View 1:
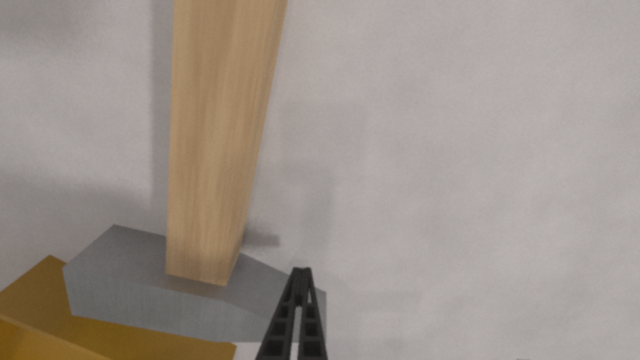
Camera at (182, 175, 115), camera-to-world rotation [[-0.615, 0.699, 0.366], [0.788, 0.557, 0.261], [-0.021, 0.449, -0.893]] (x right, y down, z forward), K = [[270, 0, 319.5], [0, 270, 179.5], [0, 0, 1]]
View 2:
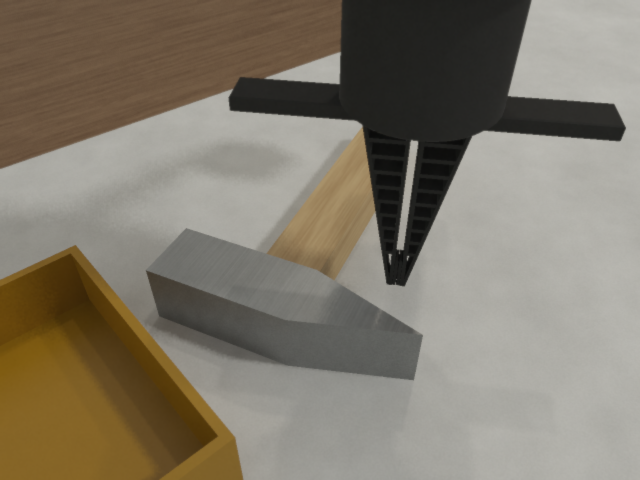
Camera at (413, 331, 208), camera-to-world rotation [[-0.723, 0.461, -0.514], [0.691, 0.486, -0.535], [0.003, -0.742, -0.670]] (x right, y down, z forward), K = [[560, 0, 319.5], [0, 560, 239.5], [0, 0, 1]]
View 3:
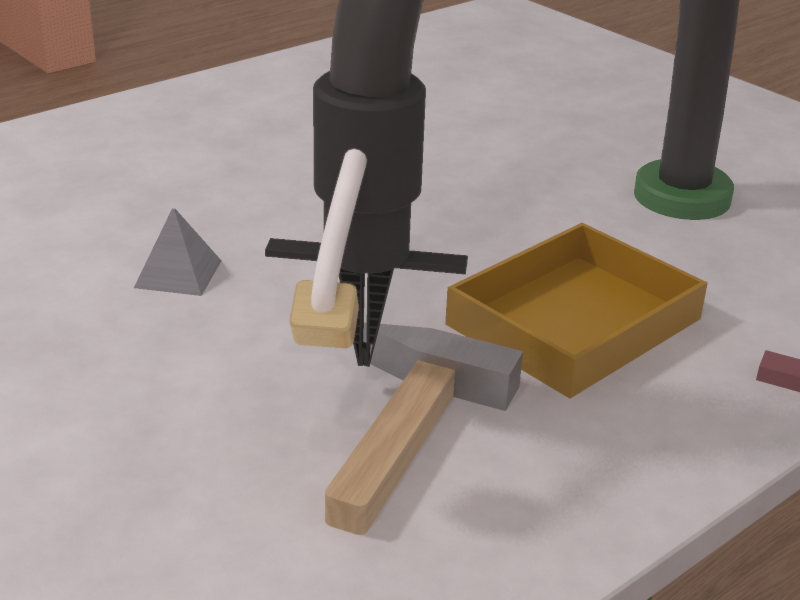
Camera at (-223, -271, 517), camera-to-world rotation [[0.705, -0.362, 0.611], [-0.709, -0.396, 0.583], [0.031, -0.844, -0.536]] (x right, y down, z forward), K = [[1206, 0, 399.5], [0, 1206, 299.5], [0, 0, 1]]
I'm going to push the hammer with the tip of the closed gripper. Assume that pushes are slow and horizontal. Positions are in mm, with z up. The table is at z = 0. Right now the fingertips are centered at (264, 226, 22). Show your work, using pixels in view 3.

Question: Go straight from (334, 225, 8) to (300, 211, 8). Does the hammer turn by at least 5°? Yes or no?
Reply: Center of mass: (445, 369)
Path: (433, 342) to (414, 367)
Looking along the push, its line passes 24 mm right of the center of mass.
Pushing on the right turns it counterclockwise.
Answer: Yes
